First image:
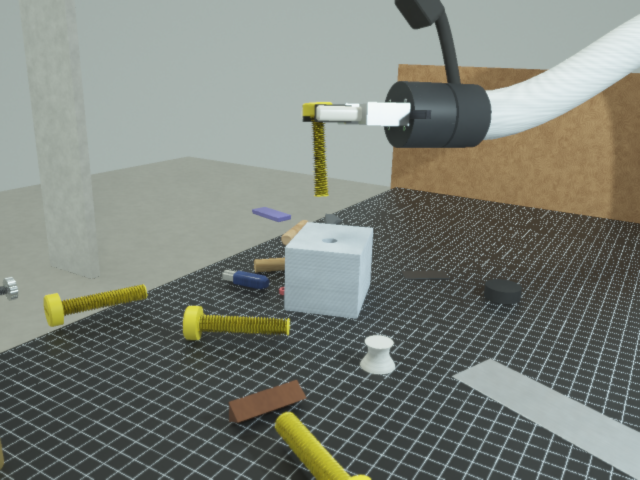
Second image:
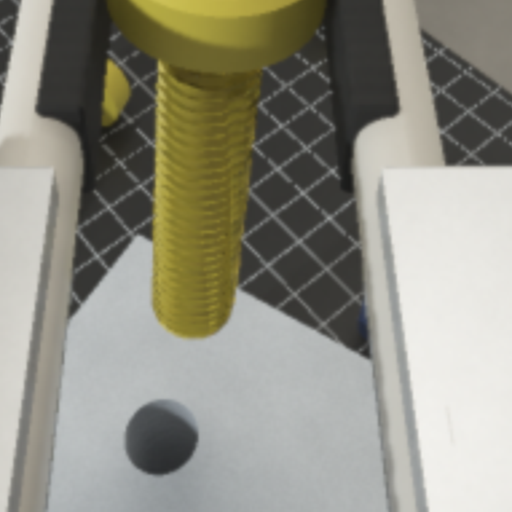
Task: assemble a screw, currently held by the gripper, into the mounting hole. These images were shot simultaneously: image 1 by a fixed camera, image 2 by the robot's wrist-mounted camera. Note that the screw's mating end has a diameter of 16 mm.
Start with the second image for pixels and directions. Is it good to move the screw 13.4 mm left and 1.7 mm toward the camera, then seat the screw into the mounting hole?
Not yet. Swing the screw's top 9° left, pivoting on its tip. Then make that move, and guide it straight in.
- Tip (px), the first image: (321, 196)
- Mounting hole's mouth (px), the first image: (329, 240)
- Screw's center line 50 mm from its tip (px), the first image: (319, 146)
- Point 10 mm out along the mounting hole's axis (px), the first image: (330, 231)
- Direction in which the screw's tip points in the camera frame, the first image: [0.05, 0.99, 0.16]
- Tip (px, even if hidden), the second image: (192, 303)
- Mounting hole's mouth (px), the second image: (161, 436)
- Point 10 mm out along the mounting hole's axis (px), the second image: (154, 415)
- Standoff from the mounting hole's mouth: 44.6 mm
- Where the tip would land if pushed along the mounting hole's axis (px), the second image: (217, 407)
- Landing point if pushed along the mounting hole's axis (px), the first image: (320, 237)
